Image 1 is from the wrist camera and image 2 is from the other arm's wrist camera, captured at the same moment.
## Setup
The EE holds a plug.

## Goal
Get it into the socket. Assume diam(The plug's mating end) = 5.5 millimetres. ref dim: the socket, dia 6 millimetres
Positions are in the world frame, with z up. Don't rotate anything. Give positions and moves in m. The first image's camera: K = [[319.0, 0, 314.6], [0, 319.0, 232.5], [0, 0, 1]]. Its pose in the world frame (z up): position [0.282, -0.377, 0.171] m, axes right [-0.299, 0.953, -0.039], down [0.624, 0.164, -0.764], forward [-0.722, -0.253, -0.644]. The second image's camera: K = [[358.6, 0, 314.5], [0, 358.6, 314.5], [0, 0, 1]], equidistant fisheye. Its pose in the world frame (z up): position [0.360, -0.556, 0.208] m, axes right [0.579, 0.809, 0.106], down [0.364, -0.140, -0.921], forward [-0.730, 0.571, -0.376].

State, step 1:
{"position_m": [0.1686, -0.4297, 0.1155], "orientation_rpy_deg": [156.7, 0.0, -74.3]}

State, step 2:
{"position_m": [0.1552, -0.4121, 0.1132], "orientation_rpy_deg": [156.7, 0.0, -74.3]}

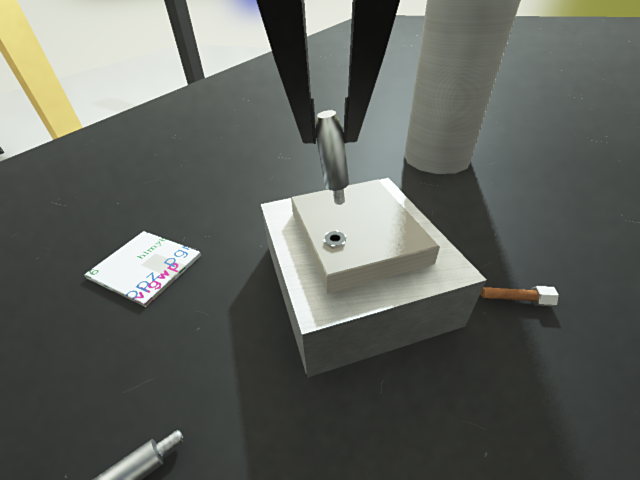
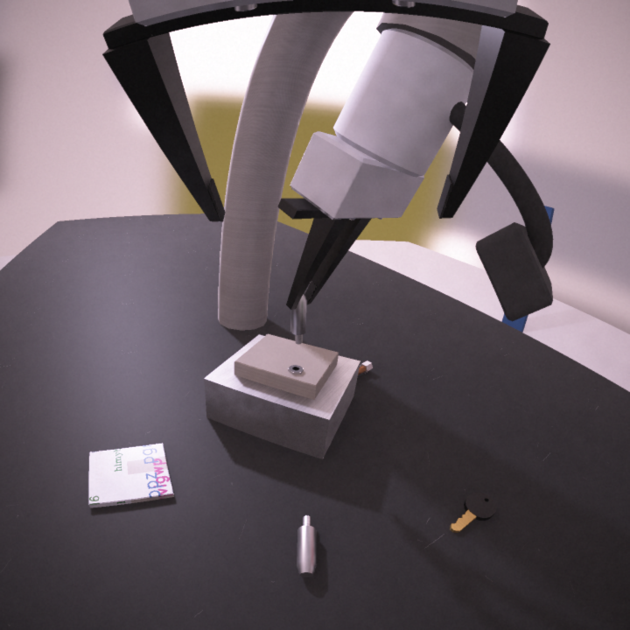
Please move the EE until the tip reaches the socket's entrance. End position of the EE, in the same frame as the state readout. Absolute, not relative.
[0.1574, -0.4140, 0.0912]

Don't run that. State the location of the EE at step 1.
[0.1686, -0.4297, 0.1155]
